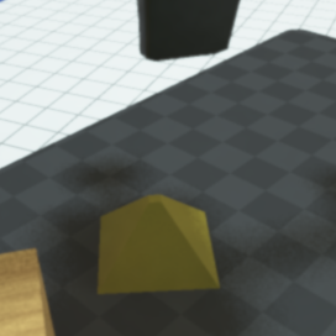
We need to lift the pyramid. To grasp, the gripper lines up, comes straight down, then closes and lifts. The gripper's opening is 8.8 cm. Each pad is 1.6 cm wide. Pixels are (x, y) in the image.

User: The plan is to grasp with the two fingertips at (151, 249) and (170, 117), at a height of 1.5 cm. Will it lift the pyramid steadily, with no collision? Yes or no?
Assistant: No
